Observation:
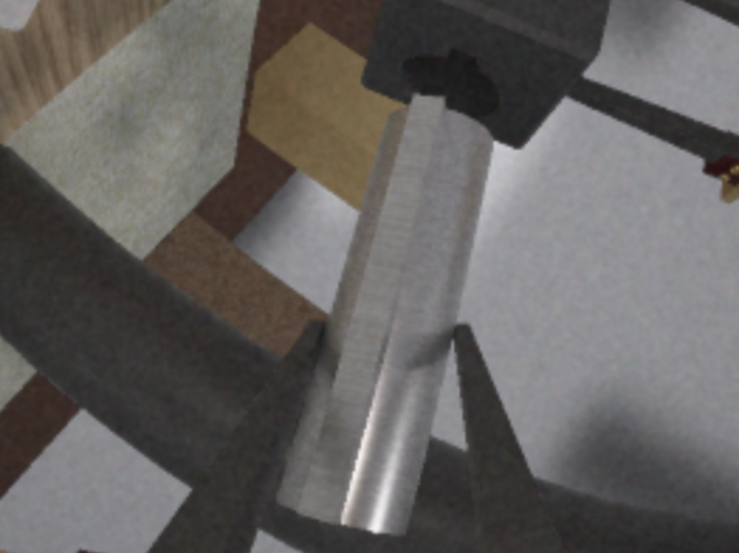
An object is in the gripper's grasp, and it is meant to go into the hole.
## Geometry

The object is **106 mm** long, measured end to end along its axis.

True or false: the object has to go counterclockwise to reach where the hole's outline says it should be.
False.

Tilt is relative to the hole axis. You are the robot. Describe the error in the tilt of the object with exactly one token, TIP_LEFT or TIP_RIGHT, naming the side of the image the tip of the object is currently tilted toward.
TIP_LEFT

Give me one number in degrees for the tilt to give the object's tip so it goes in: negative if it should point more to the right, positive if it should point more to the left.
-6°

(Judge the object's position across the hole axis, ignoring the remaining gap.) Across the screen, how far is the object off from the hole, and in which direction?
2.2 mm to the right

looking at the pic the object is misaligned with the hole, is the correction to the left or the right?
to the left

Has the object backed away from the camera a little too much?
No

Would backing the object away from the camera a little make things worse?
No
